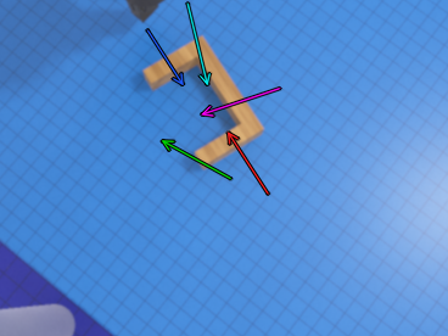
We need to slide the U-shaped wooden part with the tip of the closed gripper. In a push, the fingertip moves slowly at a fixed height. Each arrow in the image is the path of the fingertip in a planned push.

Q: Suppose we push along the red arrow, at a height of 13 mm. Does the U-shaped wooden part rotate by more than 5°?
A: No
